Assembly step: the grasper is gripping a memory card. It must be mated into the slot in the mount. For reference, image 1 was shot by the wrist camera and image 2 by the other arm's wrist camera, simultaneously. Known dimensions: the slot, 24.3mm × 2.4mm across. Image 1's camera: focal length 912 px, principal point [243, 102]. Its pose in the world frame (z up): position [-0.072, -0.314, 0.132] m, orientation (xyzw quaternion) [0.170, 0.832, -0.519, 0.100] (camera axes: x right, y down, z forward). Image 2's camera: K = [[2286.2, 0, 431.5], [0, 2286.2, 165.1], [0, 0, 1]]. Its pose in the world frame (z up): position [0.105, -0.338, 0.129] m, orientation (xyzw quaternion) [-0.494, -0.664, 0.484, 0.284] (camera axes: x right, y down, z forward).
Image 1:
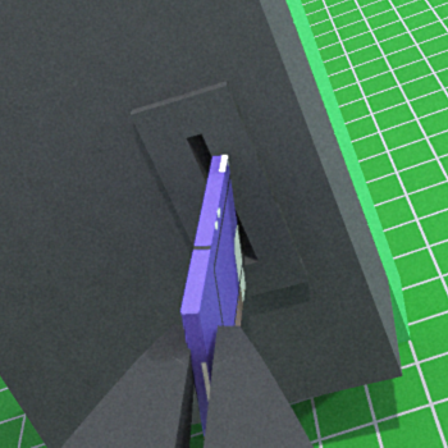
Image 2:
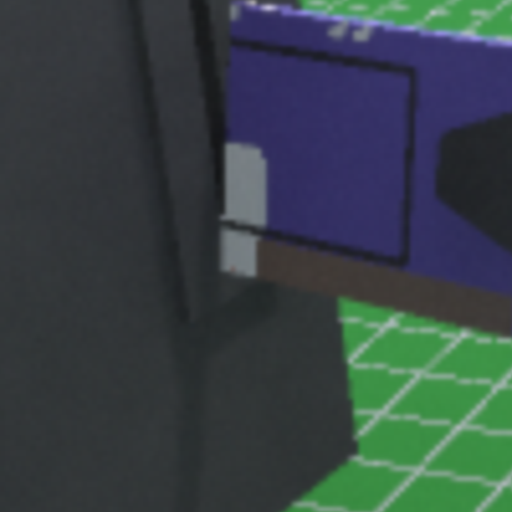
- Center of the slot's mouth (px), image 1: [223, 202]
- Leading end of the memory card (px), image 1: [229, 222]
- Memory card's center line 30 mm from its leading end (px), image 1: [205, 375]
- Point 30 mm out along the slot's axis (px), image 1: [209, 346]
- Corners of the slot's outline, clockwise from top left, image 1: [186, 138], [201, 133], [258, 261], [244, 265]
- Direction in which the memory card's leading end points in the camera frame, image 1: [0.09, -0.50, 0.86]
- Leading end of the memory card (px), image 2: [232, 136]
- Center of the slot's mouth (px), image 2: [214, 106]
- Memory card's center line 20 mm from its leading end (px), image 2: [410, 171]
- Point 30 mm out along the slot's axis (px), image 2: [497, 148]
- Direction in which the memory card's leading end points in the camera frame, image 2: [-0.80, -0.15, 0.59]
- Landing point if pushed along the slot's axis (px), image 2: [218, 134]
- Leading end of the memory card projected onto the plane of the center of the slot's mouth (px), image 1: [230, 216]
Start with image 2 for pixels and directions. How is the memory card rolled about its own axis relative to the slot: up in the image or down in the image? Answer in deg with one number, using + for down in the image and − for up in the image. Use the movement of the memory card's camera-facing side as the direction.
-14
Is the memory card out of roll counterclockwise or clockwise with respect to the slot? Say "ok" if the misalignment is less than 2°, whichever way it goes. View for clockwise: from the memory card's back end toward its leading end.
Clockwise
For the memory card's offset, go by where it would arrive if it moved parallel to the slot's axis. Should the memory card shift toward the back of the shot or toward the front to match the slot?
Toward the front
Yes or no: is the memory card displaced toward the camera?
No
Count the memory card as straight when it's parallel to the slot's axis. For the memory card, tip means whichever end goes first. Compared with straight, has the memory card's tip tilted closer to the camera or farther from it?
Farther from the camera.
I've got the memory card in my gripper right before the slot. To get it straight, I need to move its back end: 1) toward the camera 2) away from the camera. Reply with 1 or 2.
2
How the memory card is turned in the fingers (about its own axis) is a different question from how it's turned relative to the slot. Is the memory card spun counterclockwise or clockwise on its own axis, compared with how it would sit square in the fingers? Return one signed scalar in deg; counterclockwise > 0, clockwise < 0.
6
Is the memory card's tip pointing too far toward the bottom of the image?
No
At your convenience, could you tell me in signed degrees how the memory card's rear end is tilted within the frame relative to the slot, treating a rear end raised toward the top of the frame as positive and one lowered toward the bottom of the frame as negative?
-2°
